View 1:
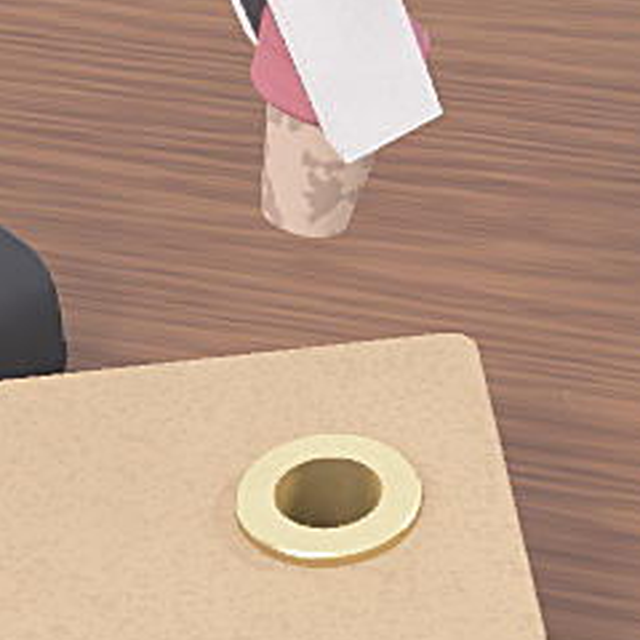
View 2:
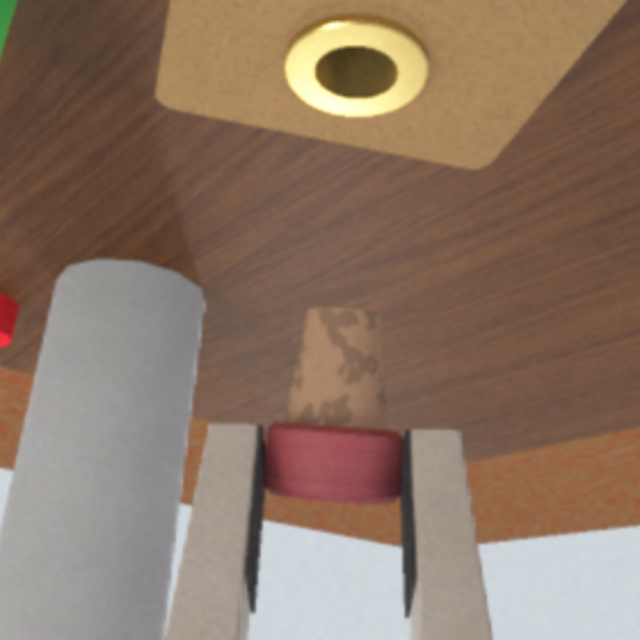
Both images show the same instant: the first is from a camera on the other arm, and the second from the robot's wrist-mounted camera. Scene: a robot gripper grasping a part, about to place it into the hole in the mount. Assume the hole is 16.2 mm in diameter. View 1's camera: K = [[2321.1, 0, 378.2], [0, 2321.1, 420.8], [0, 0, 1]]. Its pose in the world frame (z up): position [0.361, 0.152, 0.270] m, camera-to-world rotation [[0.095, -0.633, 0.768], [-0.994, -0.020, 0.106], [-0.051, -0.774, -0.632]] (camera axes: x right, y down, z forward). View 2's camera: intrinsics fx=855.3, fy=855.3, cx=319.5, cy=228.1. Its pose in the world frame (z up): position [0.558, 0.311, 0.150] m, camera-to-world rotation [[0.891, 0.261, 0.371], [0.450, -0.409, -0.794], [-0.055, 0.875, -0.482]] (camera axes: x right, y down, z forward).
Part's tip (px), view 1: (304, 213)
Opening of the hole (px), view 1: (328, 492)
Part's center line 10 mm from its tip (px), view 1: (319, 148)
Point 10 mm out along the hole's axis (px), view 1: (323, 440)
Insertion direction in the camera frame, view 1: [0.05, 0.77, 0.63]
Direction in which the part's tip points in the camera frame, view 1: [-0.21, 0.80, 0.55]
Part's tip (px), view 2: (343, 313)
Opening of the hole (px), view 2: (356, 73)
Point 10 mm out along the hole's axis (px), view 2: (354, 115)
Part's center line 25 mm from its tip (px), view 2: (332, 471)
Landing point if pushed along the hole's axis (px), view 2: (354, 73)
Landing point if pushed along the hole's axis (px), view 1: (328, 493)
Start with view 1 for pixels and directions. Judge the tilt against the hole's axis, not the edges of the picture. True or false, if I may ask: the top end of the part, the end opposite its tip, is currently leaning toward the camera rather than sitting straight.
False
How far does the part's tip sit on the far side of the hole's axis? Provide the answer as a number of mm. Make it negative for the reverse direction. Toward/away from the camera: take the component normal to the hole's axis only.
0
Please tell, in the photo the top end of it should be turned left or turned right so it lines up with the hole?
left
